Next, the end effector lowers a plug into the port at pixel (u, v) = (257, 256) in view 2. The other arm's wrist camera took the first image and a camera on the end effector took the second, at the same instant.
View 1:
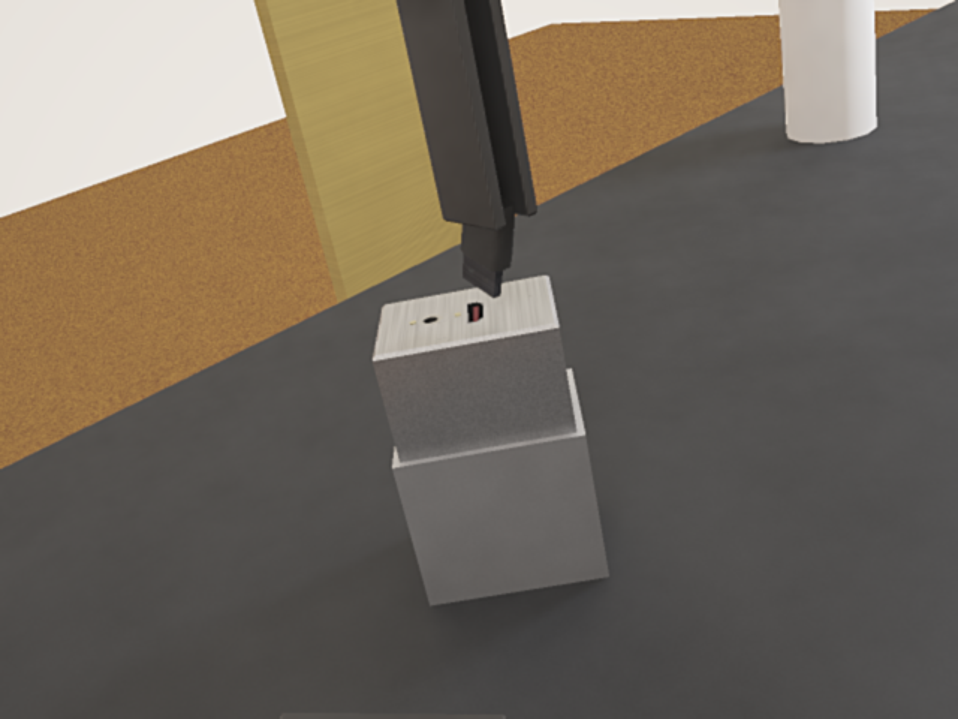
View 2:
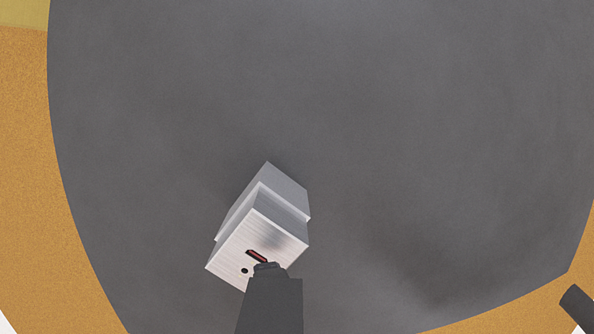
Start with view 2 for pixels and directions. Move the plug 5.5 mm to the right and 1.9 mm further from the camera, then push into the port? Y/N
No. That move goes the wrong way. Swing the plug's rear end 14° to the left and 9° further from the camera, pivoting on its tip. Twist it 38° clockwise, as seen from its rear end. Move the plug 5.5 mm to the left and 1.9 mm further from the camera. Then slide it straight in.
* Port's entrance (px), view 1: (475, 312)
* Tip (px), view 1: (483, 286)
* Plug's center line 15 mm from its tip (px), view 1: (486, 239)
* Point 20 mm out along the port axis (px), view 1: (461, 248)
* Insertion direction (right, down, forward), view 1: [0.19, 0.88, 0.44]
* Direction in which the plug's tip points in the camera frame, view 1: [-0.06, 0.81, 0.58]
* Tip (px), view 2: (266, 265)
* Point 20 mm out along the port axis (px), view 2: (252, 279)
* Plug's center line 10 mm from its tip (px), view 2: (269, 275)
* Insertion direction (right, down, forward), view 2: [-0.02, -0.27, 0.96]
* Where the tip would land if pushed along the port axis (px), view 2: (267, 256)
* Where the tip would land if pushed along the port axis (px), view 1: (489, 315)
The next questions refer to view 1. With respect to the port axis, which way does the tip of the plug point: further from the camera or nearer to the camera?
Further
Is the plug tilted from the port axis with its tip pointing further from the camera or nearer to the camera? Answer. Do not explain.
Further
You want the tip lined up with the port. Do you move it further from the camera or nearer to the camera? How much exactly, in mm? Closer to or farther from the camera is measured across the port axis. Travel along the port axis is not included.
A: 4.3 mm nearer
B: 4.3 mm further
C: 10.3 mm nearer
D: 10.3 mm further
B
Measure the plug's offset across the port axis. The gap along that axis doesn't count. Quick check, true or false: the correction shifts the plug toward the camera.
False
